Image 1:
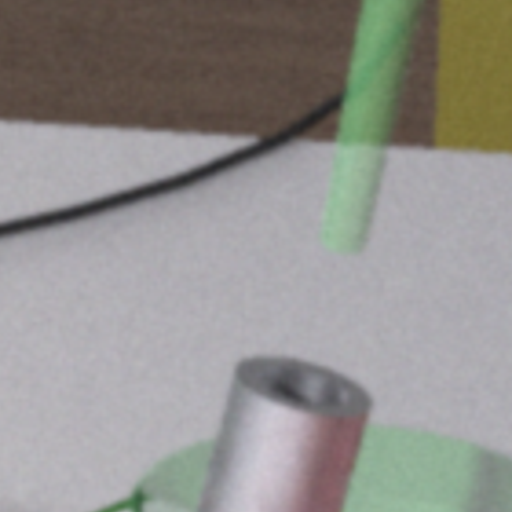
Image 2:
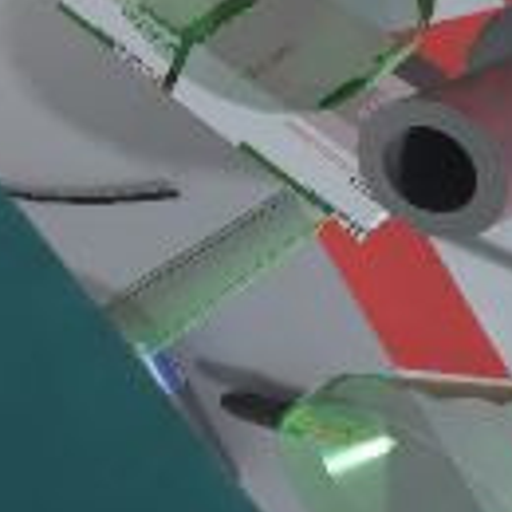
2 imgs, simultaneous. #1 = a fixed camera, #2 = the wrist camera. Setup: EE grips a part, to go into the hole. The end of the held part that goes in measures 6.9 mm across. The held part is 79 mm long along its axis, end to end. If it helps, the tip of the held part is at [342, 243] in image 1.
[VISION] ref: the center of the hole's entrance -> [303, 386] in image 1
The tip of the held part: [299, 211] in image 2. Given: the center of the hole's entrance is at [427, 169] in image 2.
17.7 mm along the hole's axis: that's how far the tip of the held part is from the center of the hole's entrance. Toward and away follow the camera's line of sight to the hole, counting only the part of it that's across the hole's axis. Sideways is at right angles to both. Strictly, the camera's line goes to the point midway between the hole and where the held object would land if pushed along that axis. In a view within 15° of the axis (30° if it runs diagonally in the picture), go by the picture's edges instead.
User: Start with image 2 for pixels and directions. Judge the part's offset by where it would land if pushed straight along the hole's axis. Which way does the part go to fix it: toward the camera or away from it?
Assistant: Toward the camera, 1.9 mm.
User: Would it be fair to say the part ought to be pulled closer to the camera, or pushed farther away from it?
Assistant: pulled
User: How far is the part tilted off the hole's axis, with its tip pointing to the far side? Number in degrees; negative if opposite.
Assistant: +4
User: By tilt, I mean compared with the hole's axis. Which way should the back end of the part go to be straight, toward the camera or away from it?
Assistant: Away from the camera, by 4°.
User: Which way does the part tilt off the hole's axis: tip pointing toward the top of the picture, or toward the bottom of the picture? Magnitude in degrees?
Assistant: 7° up
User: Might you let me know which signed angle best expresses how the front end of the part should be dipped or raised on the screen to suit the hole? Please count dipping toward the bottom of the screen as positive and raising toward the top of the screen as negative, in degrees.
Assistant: +7°
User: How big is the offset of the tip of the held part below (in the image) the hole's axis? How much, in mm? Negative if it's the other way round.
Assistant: -1.3
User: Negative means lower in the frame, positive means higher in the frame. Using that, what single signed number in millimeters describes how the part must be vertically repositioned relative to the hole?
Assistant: -1.3 mm
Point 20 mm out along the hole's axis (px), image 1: [346, 231]
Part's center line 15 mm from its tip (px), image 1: [366, 130]
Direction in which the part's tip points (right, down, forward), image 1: [-0.16, 0.88, 0.46]
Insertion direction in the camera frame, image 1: [-0.23, 0.91, 0.34]
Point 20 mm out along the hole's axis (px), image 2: [304, 223]
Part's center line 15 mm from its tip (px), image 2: [217, 267]
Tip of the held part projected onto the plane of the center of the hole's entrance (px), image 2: [407, 165]
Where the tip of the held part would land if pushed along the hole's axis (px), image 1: [304, 379]
